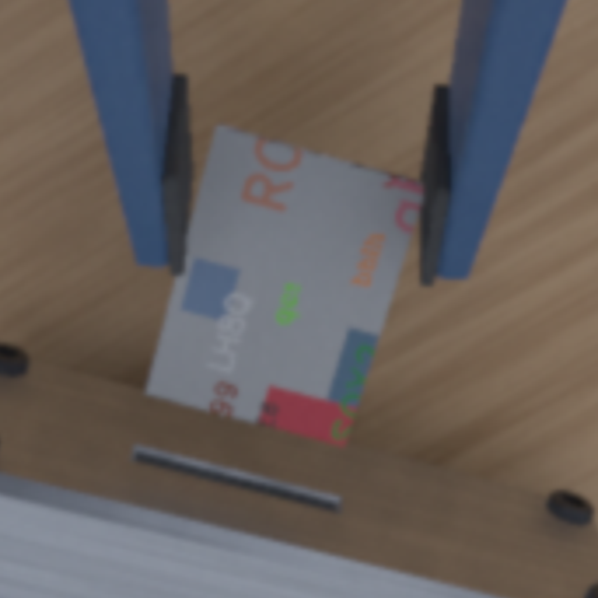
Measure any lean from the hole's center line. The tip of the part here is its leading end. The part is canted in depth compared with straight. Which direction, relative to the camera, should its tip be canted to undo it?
Away from the camera
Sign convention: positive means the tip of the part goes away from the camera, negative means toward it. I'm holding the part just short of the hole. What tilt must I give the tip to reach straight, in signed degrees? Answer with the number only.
4.9
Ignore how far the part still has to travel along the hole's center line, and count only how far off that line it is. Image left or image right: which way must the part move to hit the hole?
Image right
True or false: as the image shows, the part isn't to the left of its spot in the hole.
False
